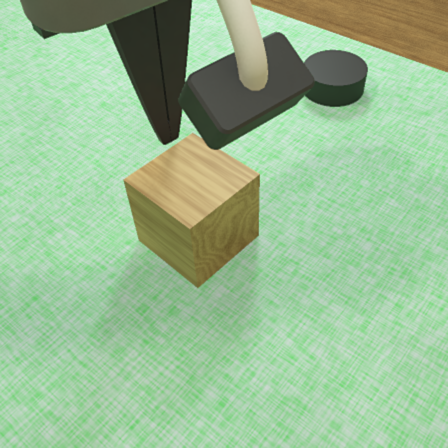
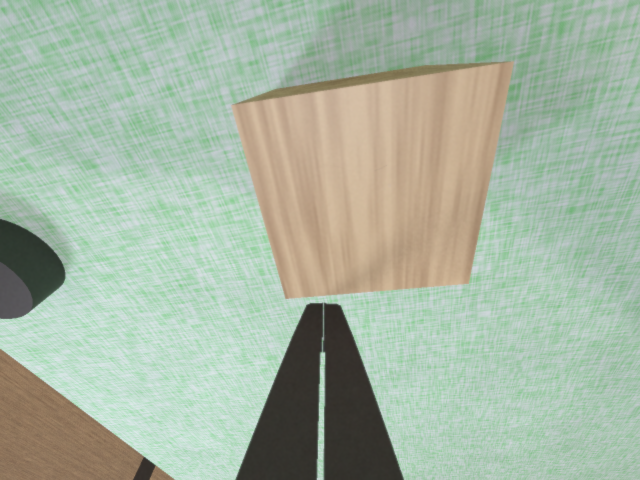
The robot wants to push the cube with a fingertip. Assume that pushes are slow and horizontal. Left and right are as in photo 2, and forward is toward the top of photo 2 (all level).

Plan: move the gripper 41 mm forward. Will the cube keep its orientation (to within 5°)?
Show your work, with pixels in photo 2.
The push goes from [323, 307] to [323, 216].
In photo 2, it goes mostly up.
The center of mass is at [359, 174]. Projected to the push's height, it's at [367, 200].
The push's line passes left of the center of mass.
Pushing up, left of the center of mass, turns it clockwise.
Answer: No.
